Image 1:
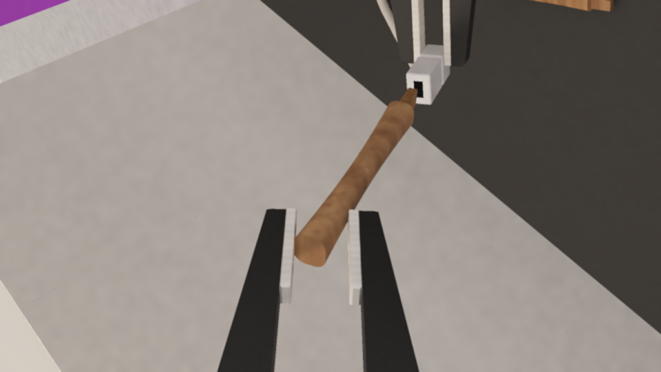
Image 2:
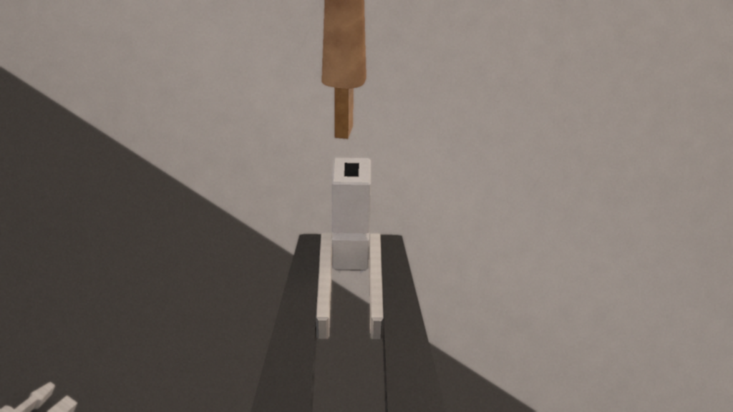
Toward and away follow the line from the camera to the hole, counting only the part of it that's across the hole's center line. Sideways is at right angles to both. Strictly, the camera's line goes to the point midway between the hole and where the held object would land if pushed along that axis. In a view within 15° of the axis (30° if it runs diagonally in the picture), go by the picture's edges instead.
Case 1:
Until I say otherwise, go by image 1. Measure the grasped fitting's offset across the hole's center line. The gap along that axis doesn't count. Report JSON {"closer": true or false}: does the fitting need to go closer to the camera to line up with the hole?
{"closer": false}
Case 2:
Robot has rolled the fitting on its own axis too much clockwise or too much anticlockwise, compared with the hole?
clockwise
